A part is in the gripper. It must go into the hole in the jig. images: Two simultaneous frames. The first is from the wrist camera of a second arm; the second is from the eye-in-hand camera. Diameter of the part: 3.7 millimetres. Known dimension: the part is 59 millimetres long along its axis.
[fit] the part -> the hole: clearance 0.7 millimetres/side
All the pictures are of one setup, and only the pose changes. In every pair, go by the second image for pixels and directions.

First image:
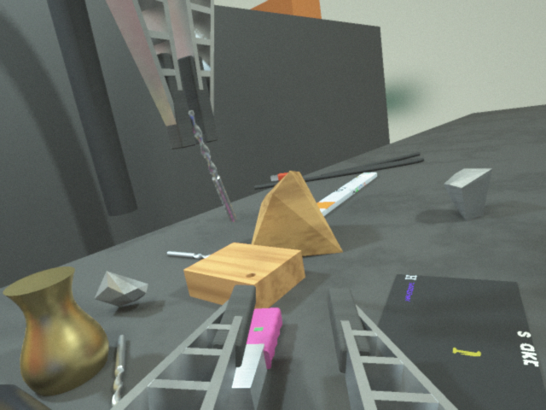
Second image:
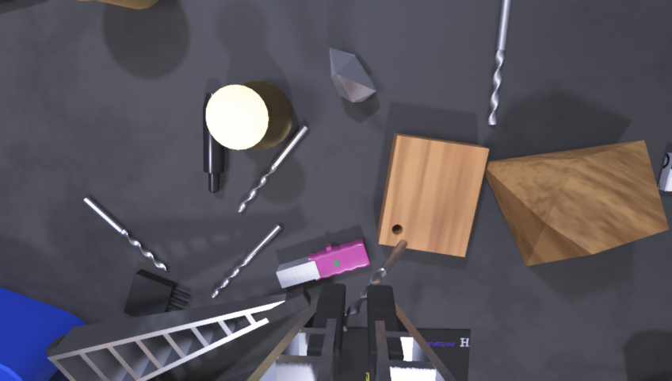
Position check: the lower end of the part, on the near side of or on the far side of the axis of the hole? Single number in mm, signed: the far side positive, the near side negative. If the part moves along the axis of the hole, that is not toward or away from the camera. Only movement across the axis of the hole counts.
-3.9
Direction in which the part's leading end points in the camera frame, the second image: [0.45, -0.31, 0.84]

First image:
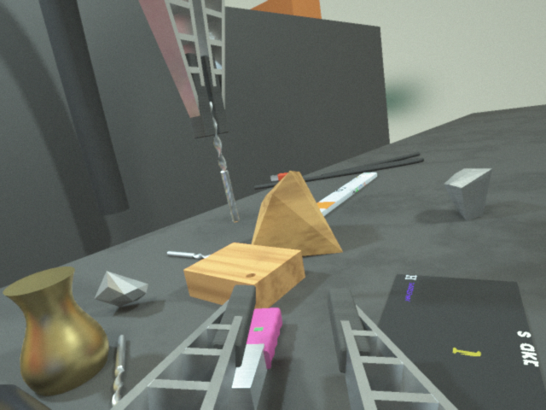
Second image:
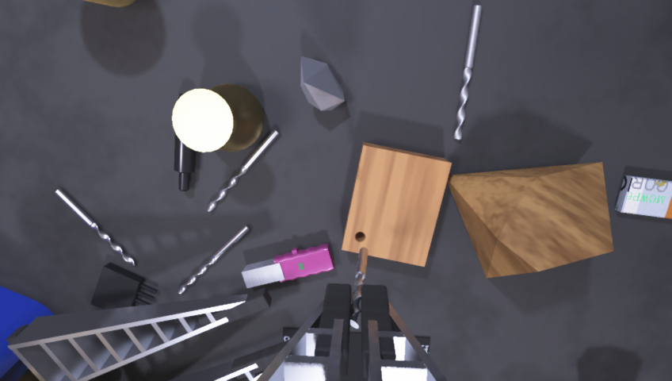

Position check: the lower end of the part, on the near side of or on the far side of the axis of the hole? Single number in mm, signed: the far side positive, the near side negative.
-3.6

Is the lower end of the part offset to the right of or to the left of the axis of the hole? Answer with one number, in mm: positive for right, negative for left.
1.6
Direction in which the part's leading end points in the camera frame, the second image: [0.12, -0.21, 0.97]
